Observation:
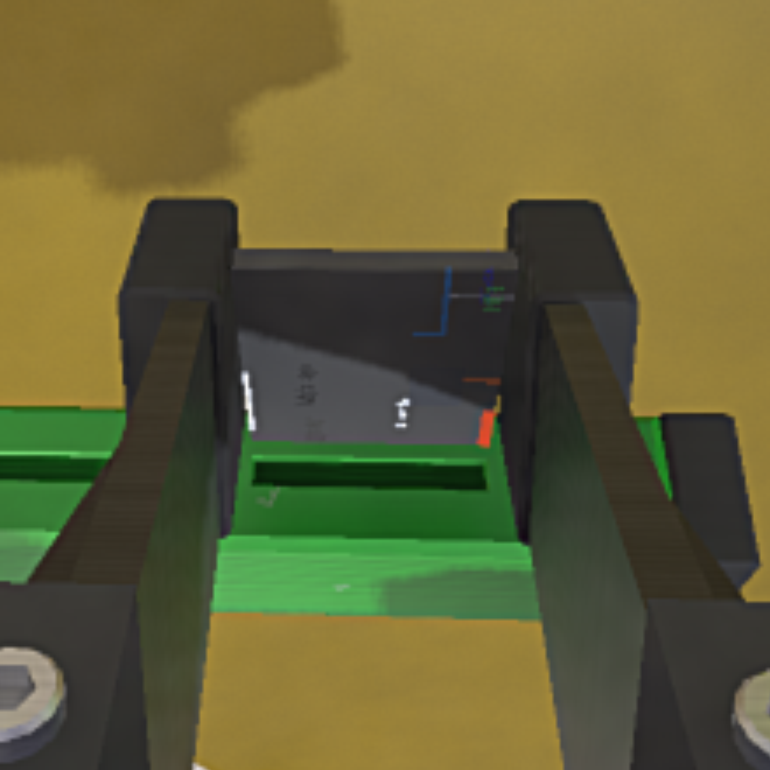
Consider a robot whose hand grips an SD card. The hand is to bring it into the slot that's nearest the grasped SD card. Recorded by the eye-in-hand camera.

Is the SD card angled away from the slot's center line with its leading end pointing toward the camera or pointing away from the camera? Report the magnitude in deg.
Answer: 0 degrees
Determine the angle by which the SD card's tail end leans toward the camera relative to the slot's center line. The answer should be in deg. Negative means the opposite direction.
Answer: 0
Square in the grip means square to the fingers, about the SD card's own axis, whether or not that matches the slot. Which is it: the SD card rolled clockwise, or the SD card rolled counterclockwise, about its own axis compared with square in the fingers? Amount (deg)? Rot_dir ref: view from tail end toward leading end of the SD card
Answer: 0 degrees
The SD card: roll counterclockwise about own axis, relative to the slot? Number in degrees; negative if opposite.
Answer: 0
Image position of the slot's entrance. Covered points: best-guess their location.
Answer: (368, 473)
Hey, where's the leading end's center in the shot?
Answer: (369, 434)
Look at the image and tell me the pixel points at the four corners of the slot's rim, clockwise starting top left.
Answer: (253, 458), (484, 462), (486, 488), (252, 484)
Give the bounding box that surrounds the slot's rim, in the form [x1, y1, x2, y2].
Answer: [252, 458, 486, 488]
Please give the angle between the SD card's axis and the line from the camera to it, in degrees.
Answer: 26
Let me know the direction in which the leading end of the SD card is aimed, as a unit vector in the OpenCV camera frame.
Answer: [0.05, 0.67, 0.74]
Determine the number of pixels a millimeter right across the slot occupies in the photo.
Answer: 9.4
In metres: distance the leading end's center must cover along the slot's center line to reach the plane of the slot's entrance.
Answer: 0.0090 m
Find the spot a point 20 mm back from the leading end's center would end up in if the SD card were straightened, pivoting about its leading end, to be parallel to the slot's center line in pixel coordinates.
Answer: (371, 333)
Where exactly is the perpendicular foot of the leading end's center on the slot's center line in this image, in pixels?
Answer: (369, 434)
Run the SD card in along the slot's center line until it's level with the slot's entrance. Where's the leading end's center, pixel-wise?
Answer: (368, 473)
